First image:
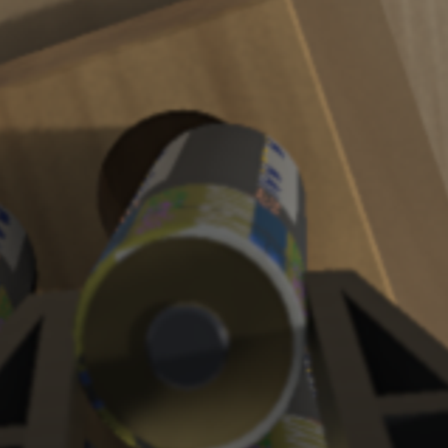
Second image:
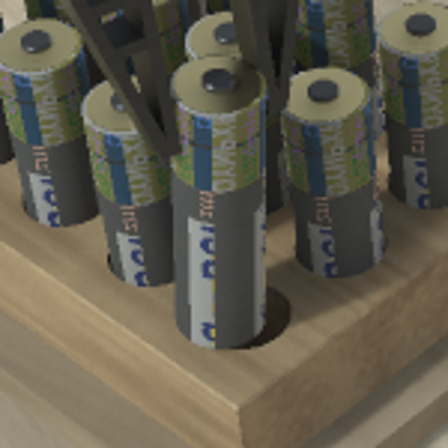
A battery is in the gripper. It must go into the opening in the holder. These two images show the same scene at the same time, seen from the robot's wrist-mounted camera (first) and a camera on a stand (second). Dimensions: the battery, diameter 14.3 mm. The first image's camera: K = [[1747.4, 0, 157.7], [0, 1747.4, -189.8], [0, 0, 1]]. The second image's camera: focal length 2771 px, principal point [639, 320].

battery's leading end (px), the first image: [225, 203]
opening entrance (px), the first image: [182, 194]
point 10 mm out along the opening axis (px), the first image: [184, 221]
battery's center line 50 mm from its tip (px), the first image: [188, 343]
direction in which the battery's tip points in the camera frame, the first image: [0.08, 0.05, 0.99]
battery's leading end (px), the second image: [220, 318]
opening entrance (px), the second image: [244, 315]
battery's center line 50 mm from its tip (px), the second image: [218, 84]
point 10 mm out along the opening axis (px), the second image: [237, 271]
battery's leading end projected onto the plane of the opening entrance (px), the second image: [220, 322]
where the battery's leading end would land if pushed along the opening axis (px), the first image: [225, 201]
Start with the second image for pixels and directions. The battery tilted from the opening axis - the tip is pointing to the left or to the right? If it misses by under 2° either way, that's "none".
left
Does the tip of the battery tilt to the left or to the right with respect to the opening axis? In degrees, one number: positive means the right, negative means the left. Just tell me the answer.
-6
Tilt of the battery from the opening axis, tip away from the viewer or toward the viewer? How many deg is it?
away, 2°
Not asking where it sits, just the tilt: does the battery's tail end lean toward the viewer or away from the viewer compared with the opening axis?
toward
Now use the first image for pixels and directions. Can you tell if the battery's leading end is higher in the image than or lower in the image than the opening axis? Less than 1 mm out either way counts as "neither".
neither
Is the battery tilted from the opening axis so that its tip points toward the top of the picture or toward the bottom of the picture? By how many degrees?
down, 3°
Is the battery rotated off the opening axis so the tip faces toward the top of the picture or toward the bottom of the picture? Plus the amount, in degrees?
down, 3°
